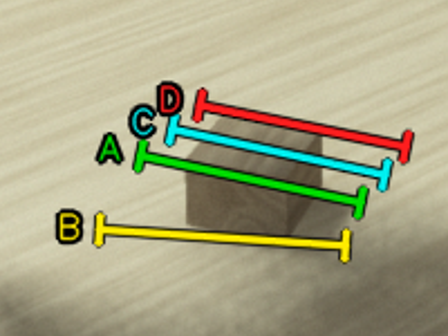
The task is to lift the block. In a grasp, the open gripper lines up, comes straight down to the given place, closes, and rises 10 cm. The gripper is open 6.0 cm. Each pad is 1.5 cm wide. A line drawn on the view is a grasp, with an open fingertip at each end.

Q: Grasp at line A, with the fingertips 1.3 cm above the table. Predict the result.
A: It's held firmly, and lifts cleanly.
